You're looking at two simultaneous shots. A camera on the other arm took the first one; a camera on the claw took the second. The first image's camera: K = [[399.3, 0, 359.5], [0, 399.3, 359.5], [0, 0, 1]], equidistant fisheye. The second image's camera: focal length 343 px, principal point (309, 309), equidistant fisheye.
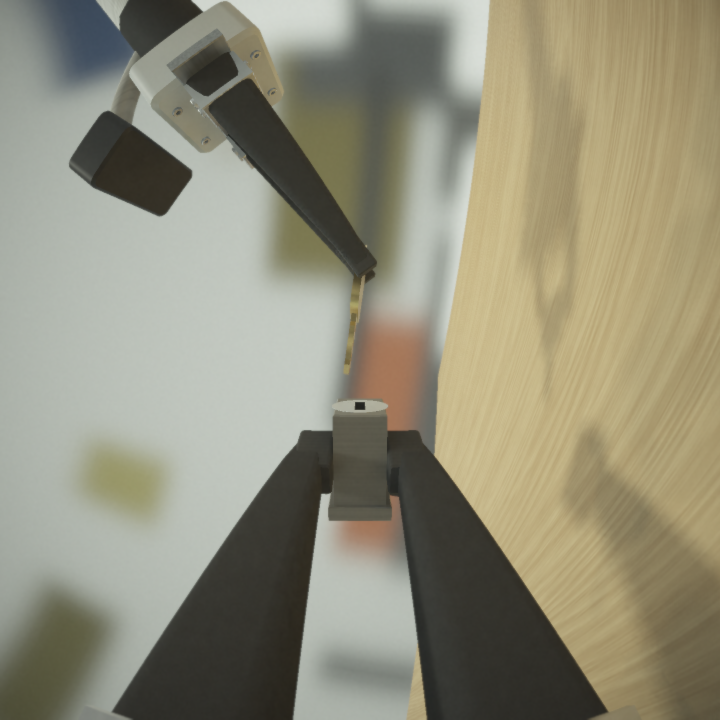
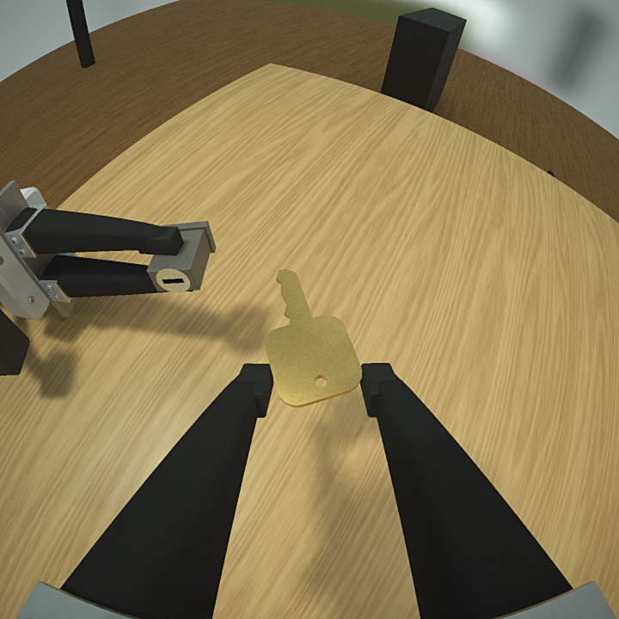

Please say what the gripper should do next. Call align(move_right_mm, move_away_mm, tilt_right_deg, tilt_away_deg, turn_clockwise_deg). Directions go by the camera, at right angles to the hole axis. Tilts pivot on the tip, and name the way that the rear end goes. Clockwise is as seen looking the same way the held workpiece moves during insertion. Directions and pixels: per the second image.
align(-41.3, 22.3, -19, -1, -1)
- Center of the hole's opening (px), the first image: (359, 405)
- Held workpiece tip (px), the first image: (346, 373)
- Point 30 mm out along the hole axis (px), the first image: (359, 292)
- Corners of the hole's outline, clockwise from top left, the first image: (354, 402), (365, 402), (365, 410), (354, 410)
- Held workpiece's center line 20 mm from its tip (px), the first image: (353, 323)
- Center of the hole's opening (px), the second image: (173, 281)
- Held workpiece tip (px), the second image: (282, 271)
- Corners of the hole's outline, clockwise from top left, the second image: (161, 279), (182, 278), (184, 282), (163, 283)
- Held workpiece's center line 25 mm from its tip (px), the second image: (301, 328)
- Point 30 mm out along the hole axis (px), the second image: (153, 342)
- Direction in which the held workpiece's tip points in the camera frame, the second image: [-0.30, -0.82, 0.48]
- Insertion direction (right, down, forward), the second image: [0.01, -0.80, 0.61]
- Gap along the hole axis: 0.0020 m
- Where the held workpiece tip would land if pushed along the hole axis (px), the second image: (282, 267)
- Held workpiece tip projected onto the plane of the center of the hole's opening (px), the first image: (346, 379)

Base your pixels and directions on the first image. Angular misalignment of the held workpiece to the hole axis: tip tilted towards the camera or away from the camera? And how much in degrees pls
18° towards

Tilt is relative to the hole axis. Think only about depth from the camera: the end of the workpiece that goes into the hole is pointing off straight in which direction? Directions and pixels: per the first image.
Toward the camera
